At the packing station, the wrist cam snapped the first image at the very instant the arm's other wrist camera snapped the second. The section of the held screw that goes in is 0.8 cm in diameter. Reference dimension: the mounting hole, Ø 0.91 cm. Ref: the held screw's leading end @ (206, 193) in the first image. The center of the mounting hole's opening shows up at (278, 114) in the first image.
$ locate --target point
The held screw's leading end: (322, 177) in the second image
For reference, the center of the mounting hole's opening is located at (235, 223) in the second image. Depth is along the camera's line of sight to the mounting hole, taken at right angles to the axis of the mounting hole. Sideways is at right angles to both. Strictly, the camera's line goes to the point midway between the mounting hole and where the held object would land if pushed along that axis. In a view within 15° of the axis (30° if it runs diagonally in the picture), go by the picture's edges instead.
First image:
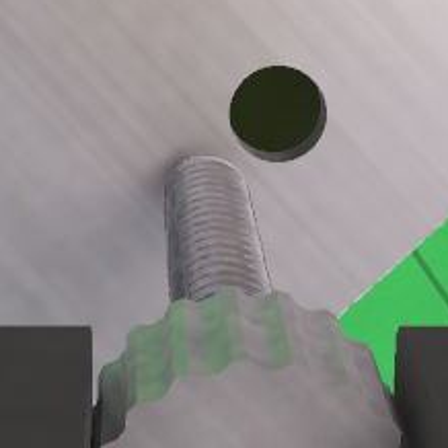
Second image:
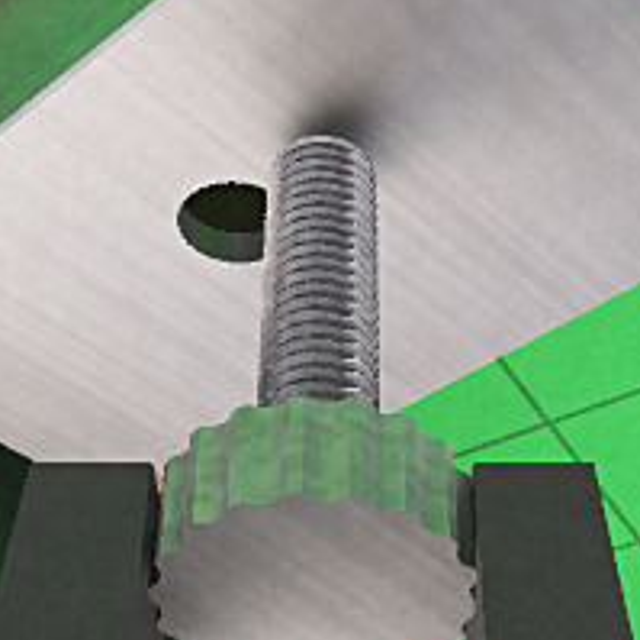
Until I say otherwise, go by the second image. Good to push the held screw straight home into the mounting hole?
Not yet. Swing the held screw's rear end 8° further from the camera, pivoting on its leading end. Shift the held screw 6 mm to the left and 7 mm further from the camera. Then slide it straight in.
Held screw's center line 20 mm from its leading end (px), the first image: (225, 322)
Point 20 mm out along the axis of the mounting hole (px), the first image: (317, 187)
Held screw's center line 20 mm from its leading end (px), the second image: (318, 374)
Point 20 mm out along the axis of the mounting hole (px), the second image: (222, 438)
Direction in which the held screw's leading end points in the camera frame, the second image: [0.00, -0.77, 0.64]
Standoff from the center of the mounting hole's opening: 2 mm
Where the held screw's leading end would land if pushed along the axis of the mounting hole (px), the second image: (322, 160)
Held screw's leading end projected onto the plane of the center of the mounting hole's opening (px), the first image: (204, 187)
